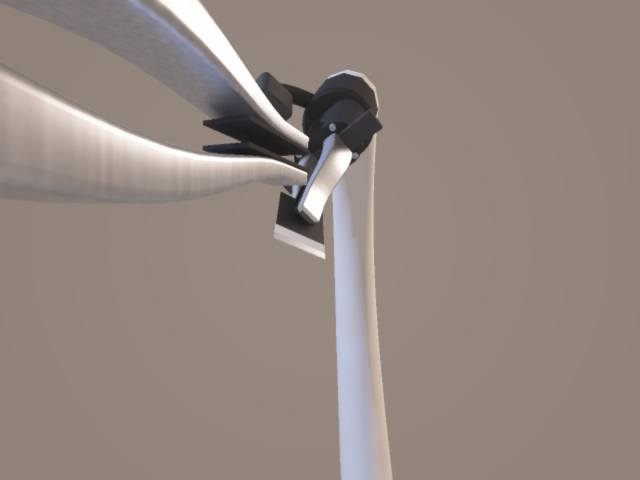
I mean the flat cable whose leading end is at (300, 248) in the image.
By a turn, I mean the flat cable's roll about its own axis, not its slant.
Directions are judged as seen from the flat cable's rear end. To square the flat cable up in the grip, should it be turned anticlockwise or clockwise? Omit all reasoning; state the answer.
Anticlockwise
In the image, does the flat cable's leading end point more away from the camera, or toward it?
Toward
